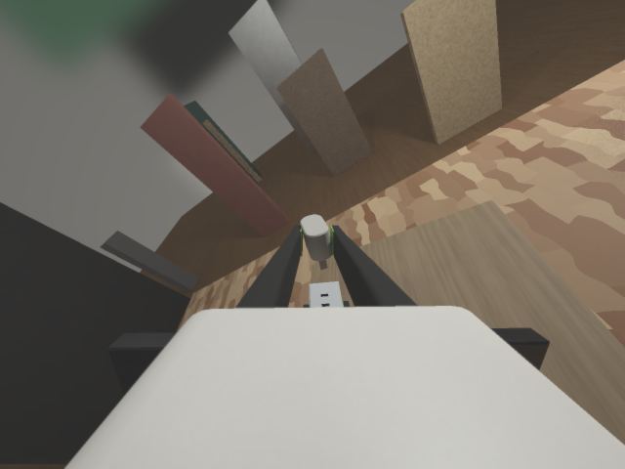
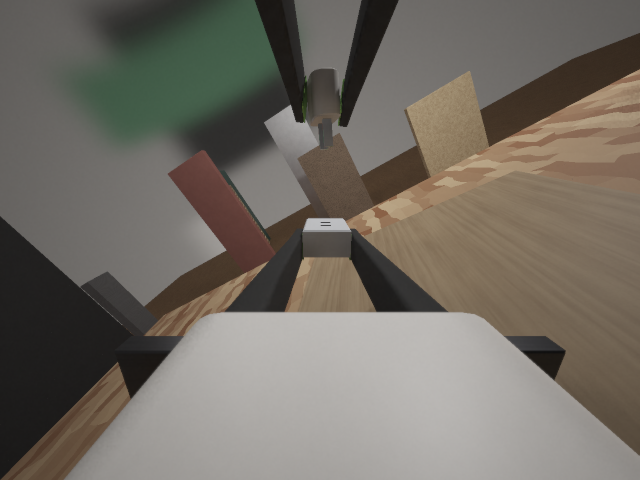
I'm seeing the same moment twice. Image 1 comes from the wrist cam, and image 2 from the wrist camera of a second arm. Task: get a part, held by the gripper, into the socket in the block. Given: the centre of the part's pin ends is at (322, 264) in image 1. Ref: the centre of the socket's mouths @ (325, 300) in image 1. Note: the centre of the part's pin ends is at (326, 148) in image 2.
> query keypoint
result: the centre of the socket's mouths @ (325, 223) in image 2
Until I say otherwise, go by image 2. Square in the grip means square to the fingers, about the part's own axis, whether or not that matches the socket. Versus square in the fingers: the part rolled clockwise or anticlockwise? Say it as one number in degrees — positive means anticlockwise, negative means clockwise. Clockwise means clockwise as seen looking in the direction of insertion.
+14
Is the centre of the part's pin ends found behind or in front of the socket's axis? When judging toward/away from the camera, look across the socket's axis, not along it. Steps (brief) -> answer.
Image 2: tip at (326, 148), socket at (325, 223)
Image 1: tip at (322, 264), socket at (325, 300)
Let g be the gap along the axis, d the offset away from image 2's camera, and s the offset to the right in image 2
s ≈ 0.2 mm
In image 2 it looks 54.5 mm out along the axis: 0.98 g + 0.2 d = 54.5
In image 1 it looks 30.6 mm out along the axis: 0.61 g + 0.79 d - 0.01 s = 30.6
Solving: g = 56.6 mm, d = -5.0 mm
Answer: in front
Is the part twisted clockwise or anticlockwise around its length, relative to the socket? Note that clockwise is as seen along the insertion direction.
anticlockwise
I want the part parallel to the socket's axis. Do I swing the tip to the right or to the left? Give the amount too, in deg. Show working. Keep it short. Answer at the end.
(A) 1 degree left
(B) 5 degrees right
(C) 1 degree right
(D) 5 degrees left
Tip at (326, 148)
30 mm back along its center line: (322, 101)
If it were straight, that would be at (326, 101)
The difference has a component of 3.9 px to the left
At about 1.46 px/mm, that's 3.9 / 1.46 = 2.7 mm
Its rear end leans asin(2.7 / 30) = 5° that way, so its tip points to the right
Answer: D
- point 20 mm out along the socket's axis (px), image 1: (323, 287)
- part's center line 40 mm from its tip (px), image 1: (314, 227)
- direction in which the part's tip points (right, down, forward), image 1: [0.18, 0.80, 0.57]
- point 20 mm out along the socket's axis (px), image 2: (325, 198)
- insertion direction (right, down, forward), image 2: [0.00, 0.96, 0.27]
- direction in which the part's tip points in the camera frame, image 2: [0.09, 0.96, 0.27]
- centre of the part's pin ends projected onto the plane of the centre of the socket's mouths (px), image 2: (325, 225)
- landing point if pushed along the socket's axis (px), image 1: (325, 303)
